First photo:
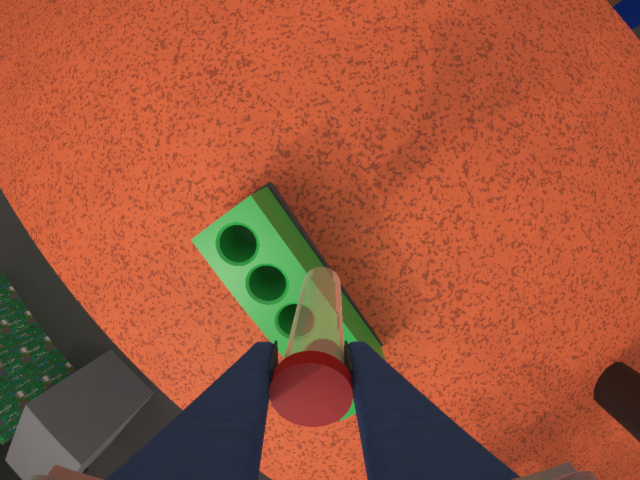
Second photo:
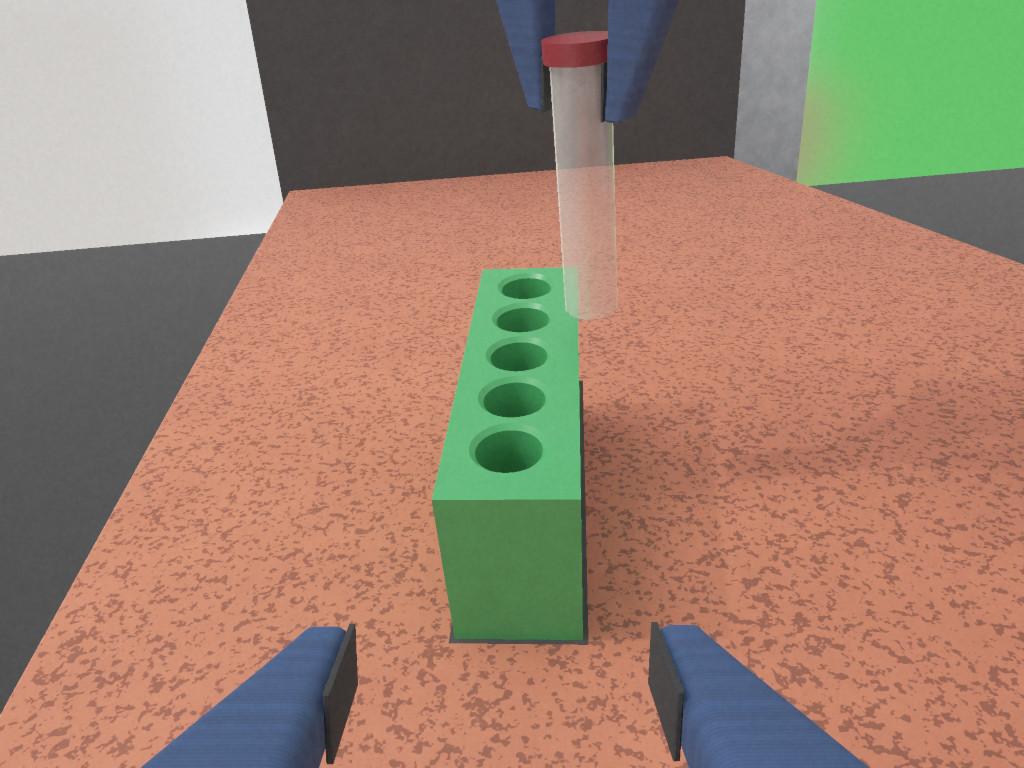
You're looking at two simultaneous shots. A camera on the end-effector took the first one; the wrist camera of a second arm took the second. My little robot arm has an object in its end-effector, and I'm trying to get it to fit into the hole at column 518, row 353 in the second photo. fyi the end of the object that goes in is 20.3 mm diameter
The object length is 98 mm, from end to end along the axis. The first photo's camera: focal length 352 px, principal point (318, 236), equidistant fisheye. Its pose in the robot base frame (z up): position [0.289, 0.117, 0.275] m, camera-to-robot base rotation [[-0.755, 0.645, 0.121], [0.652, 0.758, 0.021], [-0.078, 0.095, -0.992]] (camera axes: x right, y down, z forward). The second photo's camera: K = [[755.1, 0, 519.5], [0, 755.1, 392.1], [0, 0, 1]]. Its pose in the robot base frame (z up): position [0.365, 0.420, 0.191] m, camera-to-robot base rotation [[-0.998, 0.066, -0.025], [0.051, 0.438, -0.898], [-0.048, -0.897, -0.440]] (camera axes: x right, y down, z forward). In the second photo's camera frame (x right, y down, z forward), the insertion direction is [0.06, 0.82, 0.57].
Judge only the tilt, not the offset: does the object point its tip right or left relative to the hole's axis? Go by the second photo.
right
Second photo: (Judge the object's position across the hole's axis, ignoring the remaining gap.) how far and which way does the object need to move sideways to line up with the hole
28.8 mm left
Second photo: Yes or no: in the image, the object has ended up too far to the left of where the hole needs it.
No
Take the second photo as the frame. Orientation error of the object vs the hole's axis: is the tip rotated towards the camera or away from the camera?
towards
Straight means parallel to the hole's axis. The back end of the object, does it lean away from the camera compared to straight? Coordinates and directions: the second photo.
Yes
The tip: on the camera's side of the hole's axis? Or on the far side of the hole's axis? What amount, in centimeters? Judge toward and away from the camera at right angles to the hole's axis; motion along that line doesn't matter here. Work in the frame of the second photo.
far side, 1.35 cm
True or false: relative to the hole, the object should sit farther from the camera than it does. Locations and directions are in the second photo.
False
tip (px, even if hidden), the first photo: (321, 284)
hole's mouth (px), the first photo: (296, 321)
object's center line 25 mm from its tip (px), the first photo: (320, 301)
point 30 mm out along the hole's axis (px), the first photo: (292, 346)
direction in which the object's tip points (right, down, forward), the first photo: [0.04, -0.21, 0.98]
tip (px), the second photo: (591, 309)
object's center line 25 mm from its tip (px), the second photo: (588, 249)
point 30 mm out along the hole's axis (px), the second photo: (513, 282)
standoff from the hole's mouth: 1.03 cm
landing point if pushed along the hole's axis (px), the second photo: (591, 332)
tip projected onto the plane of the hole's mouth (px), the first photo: (321, 277)
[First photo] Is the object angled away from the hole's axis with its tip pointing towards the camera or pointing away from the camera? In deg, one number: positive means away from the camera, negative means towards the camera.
0
